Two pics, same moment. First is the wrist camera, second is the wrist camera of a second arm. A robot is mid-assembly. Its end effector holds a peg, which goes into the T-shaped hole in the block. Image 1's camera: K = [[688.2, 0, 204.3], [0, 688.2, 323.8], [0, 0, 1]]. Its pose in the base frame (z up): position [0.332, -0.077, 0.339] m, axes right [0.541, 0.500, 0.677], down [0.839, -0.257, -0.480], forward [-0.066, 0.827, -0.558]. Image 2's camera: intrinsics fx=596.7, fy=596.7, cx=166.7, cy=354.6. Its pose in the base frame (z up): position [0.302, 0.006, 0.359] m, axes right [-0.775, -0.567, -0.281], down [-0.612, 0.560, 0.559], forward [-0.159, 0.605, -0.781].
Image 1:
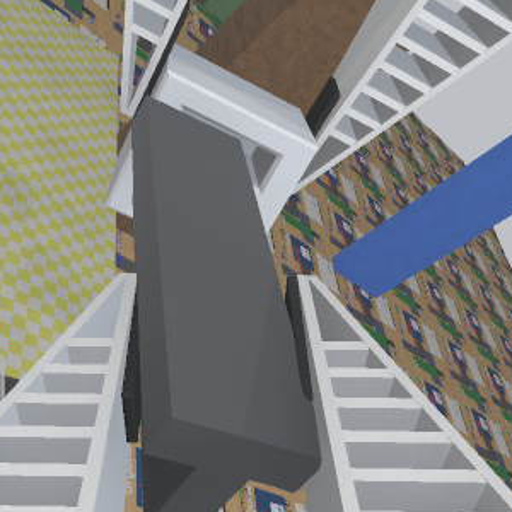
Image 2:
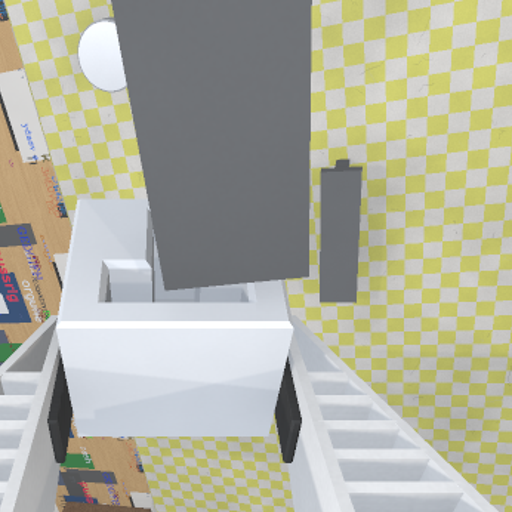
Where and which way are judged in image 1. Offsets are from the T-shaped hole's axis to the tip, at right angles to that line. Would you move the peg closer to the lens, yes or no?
No
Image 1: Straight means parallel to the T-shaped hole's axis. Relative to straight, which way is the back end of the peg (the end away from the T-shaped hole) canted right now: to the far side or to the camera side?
Far side
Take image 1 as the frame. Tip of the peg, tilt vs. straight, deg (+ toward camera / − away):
10.5°
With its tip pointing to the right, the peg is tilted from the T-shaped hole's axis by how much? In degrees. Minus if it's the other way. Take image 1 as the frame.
-4.2
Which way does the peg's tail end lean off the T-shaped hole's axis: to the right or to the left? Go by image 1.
right
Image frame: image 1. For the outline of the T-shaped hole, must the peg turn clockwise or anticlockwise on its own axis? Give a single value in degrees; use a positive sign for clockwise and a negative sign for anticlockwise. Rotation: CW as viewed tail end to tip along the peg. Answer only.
-2.0
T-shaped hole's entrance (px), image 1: (206, 180)
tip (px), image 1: (170, 160)
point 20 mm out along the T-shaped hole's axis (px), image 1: (209, 217)
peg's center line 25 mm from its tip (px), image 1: (178, 229)
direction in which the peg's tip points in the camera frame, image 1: [-0.10, -0.68, 0.73]
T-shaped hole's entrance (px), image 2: (176, 251)
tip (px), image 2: (233, 245)
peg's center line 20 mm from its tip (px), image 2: (222, 126)
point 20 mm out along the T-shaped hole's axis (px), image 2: (178, 143)
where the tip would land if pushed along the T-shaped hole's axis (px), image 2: (232, 255)
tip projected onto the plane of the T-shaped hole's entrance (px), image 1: (170, 157)
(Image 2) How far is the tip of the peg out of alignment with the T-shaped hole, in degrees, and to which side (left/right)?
9.0 degrees, right
